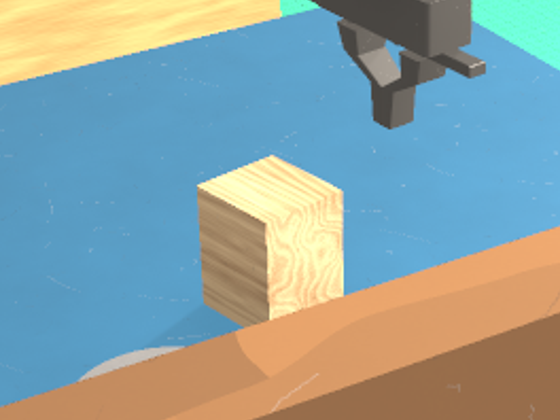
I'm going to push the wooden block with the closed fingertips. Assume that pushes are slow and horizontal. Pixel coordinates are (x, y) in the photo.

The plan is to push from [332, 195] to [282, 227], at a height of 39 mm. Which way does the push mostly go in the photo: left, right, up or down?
left

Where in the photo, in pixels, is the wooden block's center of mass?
[271, 248]

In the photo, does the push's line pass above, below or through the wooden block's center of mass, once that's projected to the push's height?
Through it

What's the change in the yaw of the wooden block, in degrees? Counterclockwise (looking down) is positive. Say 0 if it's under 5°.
0
